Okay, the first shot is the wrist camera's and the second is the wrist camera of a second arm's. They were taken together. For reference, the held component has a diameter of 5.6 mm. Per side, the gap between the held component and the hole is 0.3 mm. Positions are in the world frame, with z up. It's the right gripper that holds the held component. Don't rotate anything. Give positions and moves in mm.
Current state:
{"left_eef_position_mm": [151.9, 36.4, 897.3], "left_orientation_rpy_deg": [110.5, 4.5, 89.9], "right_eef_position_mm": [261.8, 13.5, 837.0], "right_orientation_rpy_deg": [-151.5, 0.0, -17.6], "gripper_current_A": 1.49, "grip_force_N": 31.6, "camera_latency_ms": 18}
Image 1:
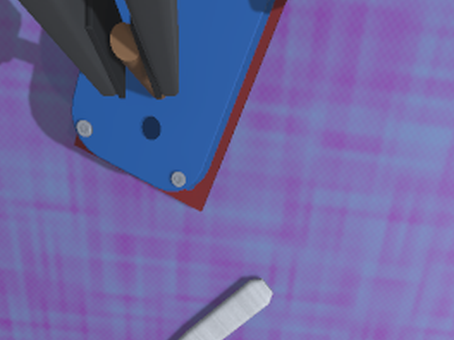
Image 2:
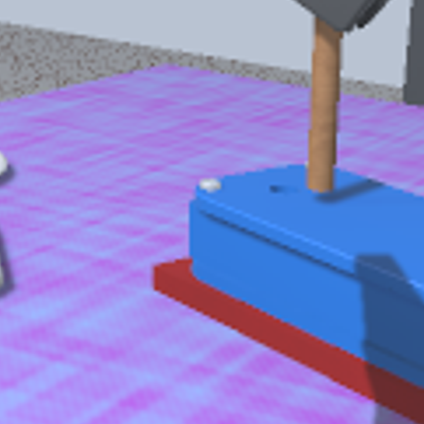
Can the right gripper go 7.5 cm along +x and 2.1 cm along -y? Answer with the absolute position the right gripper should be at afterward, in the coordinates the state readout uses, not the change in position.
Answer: [336.8, -7.5, 837.0]
